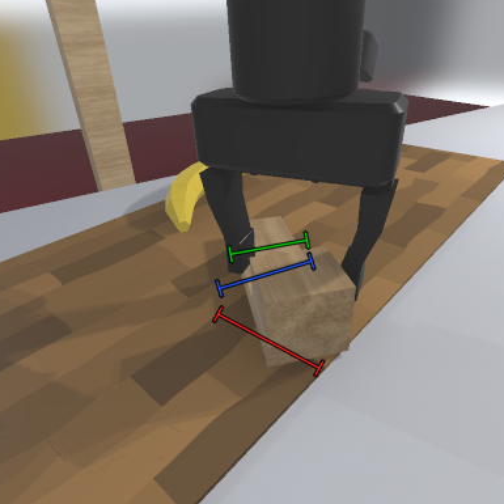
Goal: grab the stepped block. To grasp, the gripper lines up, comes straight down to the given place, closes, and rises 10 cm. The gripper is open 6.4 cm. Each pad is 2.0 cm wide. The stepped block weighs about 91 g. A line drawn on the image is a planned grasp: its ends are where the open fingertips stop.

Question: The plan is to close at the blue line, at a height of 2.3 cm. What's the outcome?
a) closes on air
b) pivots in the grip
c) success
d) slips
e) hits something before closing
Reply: d
